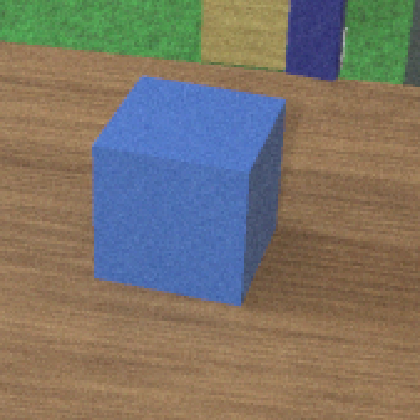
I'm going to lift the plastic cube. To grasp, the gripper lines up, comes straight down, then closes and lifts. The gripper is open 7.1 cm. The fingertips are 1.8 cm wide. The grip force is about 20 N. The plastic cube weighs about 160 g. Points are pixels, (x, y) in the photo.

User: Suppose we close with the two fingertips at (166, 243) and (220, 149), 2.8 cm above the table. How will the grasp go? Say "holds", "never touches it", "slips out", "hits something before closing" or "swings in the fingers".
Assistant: holds
